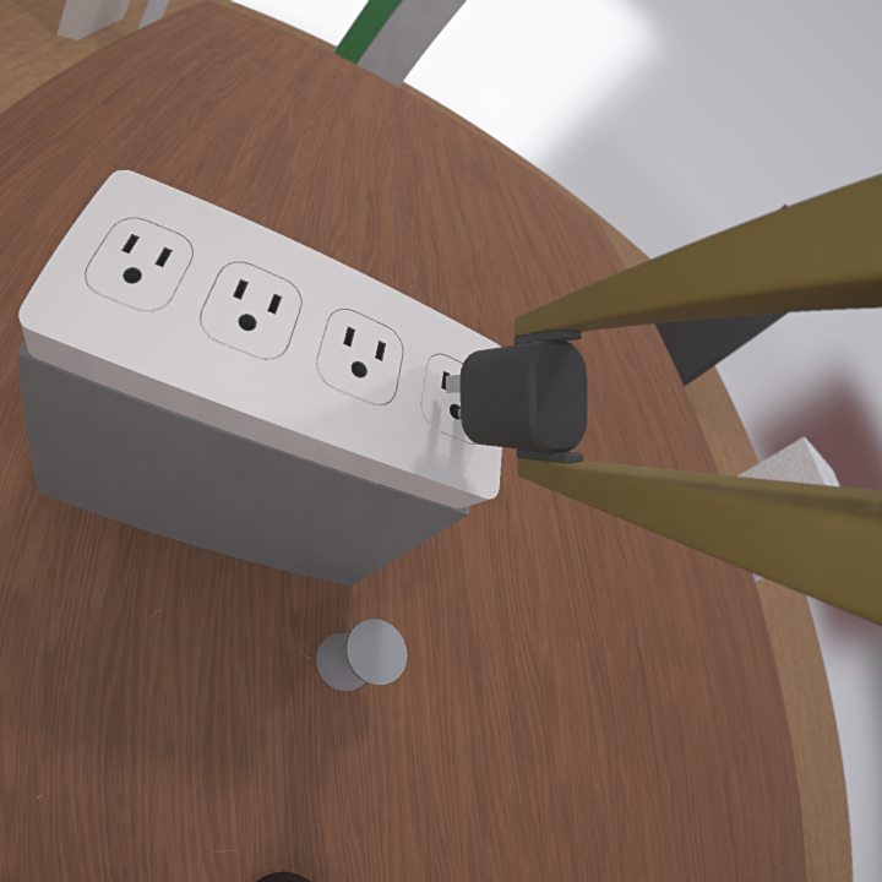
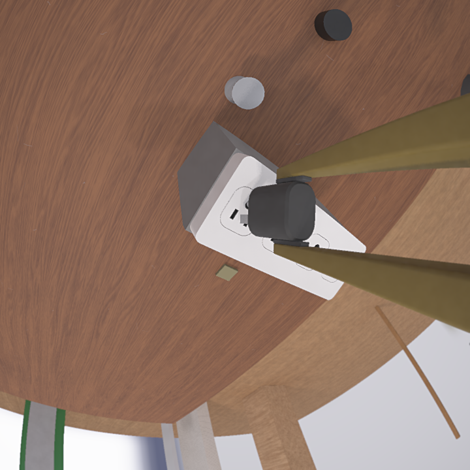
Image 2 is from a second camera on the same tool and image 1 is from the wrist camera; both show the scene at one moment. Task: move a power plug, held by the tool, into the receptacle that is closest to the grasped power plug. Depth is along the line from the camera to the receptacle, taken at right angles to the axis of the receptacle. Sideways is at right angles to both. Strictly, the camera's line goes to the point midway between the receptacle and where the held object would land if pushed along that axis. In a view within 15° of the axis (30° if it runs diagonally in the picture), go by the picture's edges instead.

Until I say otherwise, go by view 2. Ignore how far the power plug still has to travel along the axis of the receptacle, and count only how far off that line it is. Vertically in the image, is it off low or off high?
High
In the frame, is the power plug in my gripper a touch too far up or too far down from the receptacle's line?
up
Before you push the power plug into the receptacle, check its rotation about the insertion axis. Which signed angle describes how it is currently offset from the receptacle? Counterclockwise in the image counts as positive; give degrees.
+22.8°
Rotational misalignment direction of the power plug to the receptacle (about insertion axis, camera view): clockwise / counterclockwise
counterclockwise
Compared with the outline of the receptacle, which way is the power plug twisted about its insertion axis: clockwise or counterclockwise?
It's twisted counterclockwise.
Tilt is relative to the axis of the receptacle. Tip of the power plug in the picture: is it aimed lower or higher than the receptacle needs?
lower
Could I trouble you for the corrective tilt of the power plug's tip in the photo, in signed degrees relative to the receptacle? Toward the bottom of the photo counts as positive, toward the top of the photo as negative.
-20.8°
